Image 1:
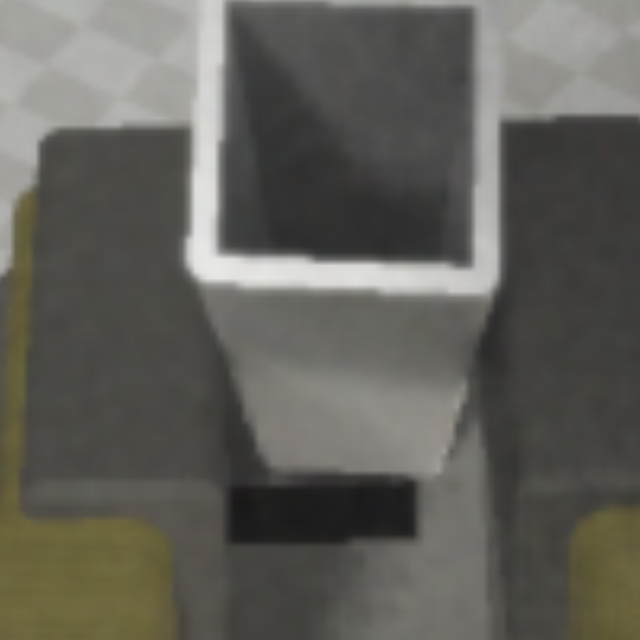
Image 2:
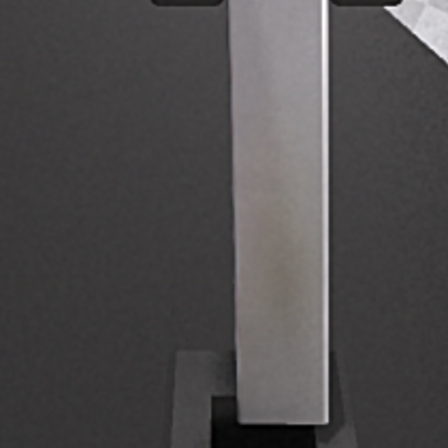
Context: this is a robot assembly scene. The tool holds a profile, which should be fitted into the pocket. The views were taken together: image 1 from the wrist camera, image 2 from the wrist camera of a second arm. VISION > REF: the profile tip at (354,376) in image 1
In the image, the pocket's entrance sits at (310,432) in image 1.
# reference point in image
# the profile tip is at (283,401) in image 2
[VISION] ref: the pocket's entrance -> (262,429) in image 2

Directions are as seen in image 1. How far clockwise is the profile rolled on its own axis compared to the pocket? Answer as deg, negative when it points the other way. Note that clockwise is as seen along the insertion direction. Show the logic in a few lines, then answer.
Across its tip, its midline runs from (264,372) to (445,381)
Matched to the pocket, that would run from (264,378) to (445,374)
So it's rolled about 4° clockwise
Answer: 4
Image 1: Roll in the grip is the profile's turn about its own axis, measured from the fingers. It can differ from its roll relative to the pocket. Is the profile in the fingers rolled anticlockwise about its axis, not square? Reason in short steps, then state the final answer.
Across its tip, its midline runs from (264,372) to (445,381)
Square in the fingers, that would run from (264,379) to (445,374)
So it's rolled about 4° clockwise
Answer: no
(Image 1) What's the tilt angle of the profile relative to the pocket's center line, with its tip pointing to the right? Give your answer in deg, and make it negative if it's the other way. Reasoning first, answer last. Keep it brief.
Tip at (354,376)
50 mm back along its center line: (351,257)
If it were straight, that would be at (396,531)
The difference has a component of 41.3 px to the left
At about 24.39 px/mm, that's 41.3 / 24.39 = 1.7 mm
Its rear end leans asin(1.7 / 50) = 2° that way, so its tip points to the right
Answer: 2
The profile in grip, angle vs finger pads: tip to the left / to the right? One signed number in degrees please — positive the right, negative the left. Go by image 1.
2
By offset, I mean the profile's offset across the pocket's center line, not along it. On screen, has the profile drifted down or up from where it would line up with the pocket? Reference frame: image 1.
Up
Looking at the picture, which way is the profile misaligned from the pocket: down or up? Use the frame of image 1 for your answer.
Up
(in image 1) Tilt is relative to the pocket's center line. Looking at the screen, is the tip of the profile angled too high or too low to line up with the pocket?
Too low
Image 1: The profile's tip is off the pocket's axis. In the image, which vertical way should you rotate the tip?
Up
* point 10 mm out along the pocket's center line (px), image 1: (314,459)
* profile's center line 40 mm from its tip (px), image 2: (279,54)
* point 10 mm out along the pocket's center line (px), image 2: (264,359)
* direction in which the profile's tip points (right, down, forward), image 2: [0.03, 0.95, 0.30]
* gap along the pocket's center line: 1.4 mm
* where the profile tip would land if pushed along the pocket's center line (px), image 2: (283,411)
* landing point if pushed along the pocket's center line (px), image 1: (353,373)
